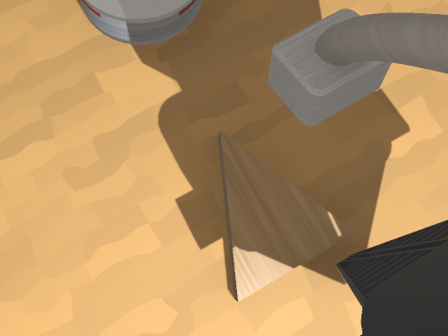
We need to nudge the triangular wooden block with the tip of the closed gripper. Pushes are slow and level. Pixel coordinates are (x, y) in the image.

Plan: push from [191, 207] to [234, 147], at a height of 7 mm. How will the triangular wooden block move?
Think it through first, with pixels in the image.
In the image, it goes mostly up.
The center of mass is at [267, 218].
The push's line passes left of the center of mass.
Pushing up, left of the center of mass, turns it clockwise.
Answer: It slides, and turns clockwise by about 20° (seen from above).
